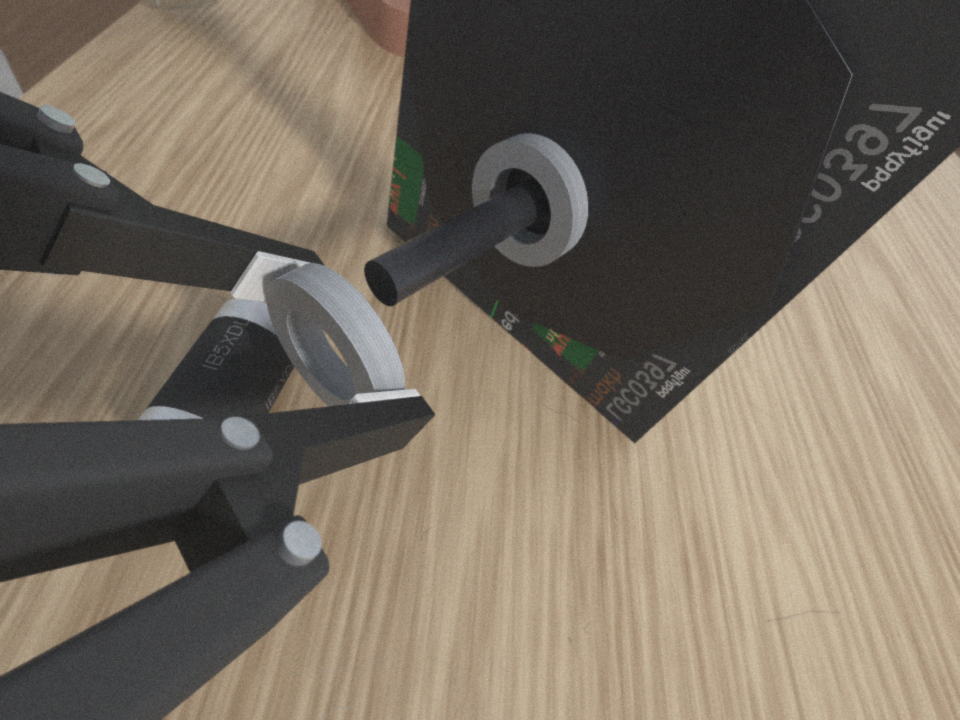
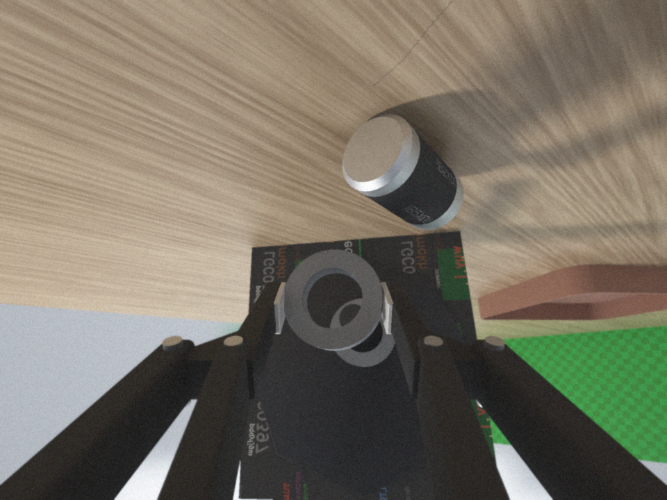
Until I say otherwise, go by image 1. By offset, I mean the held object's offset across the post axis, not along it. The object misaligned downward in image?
Yes
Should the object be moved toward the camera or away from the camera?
toward the camera
